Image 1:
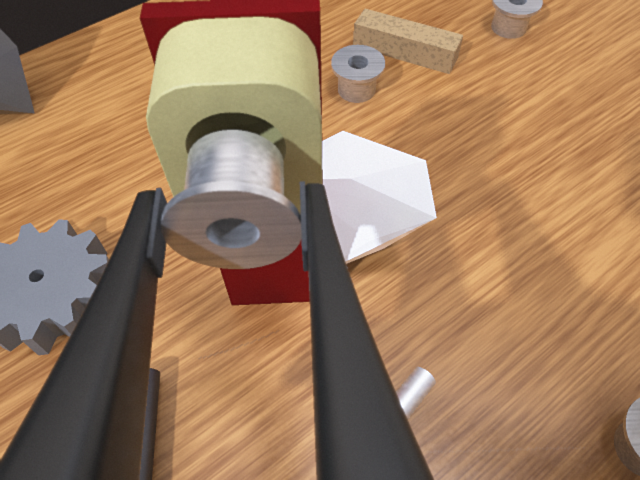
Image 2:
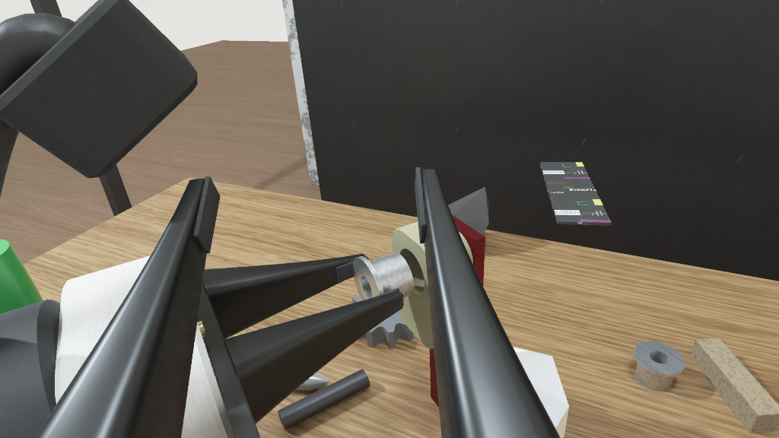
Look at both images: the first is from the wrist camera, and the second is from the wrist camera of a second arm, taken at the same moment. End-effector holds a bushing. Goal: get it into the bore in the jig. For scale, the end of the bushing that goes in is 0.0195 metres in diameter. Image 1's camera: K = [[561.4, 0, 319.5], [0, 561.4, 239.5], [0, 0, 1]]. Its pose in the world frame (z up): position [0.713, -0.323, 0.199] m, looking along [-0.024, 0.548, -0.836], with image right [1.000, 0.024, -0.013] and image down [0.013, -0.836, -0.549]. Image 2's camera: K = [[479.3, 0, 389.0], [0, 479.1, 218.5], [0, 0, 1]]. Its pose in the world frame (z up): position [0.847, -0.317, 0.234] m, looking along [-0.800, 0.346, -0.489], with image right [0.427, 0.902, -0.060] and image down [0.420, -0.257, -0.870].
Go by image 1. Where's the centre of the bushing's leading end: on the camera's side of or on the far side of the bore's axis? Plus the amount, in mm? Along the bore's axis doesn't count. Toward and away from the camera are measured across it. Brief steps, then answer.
Image 1: leading end at x=236, y=163, bore at x=236, y=149
Image 2: leading end at x=402, y=273, bore at x=411, y=271
Let g be the gap along the axis, d the offset away from image 1's camera, and s the offset to the right in image 1
s ≈ 0.1 mm
In image 1 it looks 3.0 mm out along the axis: 0.74 g + 0.67 d = 3.0
In image 2 it looks -0.5 mm across the axis (down is positive): 0.65 d + 0.76 s = -0.5
Solving: g = 4.9 mm, d = -0.9 mm
=> camera's side, 0.9 mm
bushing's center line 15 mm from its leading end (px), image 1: x=233, y=223
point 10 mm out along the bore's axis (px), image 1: x=234, y=185
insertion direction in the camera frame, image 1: [-0.05, -0.83, 0.55]
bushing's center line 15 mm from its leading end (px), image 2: x=371, y=285
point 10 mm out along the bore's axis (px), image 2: x=391, y=279
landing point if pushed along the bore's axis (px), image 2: x=411, y=270
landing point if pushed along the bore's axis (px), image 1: x=237, y=146
